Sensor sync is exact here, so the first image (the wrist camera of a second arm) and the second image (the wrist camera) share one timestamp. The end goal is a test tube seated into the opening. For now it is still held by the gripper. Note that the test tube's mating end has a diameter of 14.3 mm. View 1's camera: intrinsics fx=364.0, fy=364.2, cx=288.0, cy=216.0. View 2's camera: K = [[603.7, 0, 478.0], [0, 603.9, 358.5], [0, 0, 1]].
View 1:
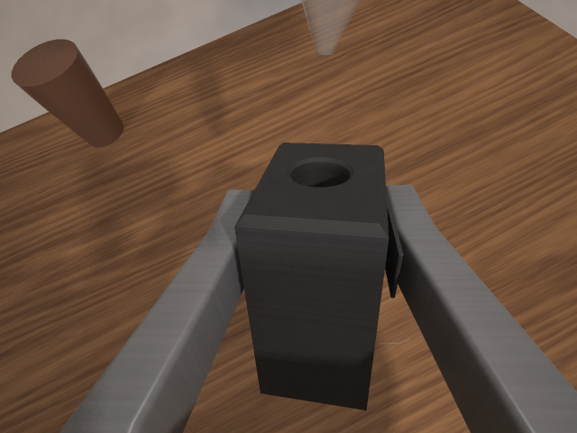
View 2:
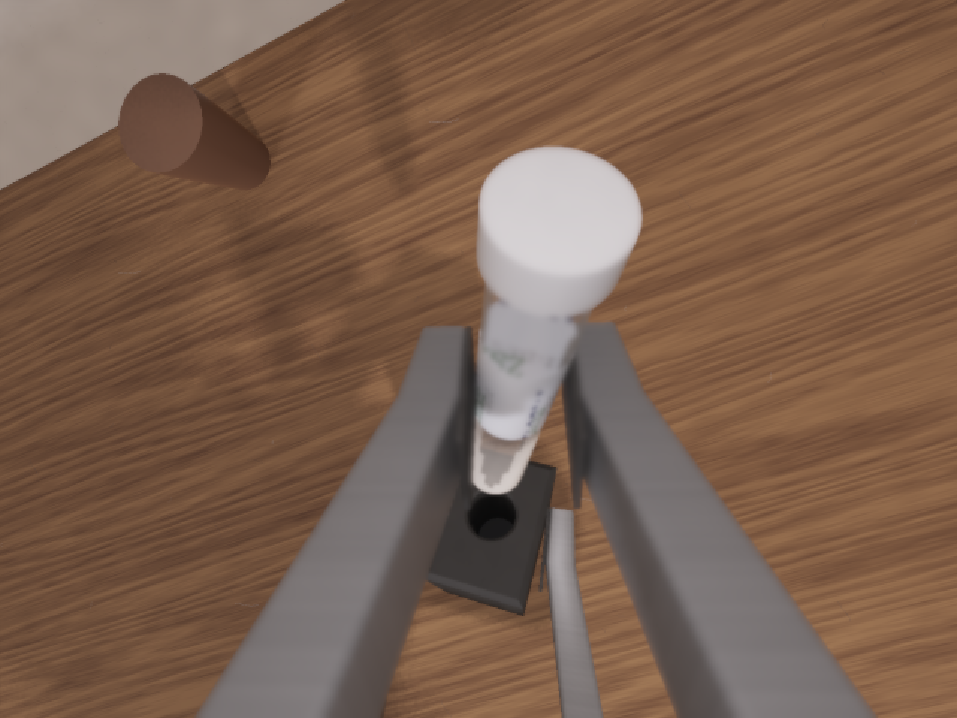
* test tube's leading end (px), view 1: (324, 53)
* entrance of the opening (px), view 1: (320, 171)
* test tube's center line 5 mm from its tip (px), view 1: (326, 28)
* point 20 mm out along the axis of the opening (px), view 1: (320, 88)
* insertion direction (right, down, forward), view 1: [0.05, 0.84, 0.55]
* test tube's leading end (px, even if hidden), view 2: (492, 478)
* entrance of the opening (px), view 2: (491, 513)
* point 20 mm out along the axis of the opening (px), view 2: (487, 499)
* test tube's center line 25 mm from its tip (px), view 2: (499, 450)
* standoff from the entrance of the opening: 26.3 mm
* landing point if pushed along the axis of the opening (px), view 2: (496, 499)
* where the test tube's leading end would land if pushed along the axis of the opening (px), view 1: (323, 163)
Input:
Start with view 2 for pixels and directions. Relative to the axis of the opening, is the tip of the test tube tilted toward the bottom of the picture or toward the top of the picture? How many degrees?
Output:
1.1 degrees down
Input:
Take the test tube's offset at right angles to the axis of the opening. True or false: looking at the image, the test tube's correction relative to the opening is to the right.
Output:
False
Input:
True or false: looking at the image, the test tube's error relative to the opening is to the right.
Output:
True
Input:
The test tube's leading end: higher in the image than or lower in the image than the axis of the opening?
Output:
higher
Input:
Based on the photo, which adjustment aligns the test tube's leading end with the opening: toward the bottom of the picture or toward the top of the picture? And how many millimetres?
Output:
4.3 mm down
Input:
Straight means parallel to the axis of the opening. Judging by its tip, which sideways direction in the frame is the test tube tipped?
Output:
Left
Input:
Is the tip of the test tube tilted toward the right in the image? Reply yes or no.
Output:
no
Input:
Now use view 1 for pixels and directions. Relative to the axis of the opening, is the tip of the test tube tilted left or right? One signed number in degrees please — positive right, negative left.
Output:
-6.4
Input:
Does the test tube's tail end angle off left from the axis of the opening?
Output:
no
